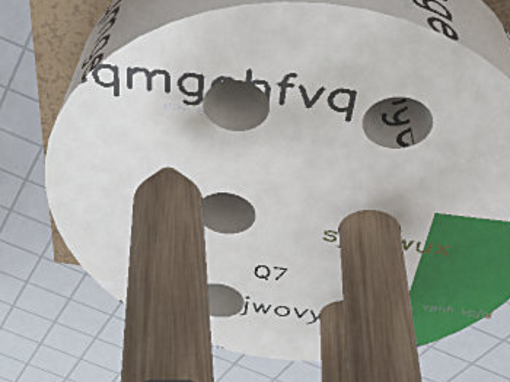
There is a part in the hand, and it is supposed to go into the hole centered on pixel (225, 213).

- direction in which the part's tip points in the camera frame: [0.00, -0.41, 0.91]
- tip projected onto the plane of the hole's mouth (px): (175, 138)
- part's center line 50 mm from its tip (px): (167, 362)
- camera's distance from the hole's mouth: 19.6 cm
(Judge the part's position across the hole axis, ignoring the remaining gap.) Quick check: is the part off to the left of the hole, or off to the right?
It's off to the left.
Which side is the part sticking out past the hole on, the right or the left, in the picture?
left
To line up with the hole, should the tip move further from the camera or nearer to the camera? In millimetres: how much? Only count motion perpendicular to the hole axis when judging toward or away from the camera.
further, 22.7 mm
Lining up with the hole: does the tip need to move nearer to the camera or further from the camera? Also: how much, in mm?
further, 22.7 mm
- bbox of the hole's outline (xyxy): [196, 192, 255, 233]
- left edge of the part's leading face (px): (155, 176)
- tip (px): (168, 177)
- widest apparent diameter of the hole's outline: 60 px
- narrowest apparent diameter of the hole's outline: 41 px
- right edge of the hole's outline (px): (255, 218)
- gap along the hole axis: 12.4 mm
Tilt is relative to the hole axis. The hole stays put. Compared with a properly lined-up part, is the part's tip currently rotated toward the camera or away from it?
The tip is rotated 11.1° away from the camera.
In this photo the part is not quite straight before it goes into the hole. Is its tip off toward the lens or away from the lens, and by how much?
Away from the lens, 11.1°
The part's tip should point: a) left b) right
b
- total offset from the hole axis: 26.9 mm
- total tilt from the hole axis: 13.0°
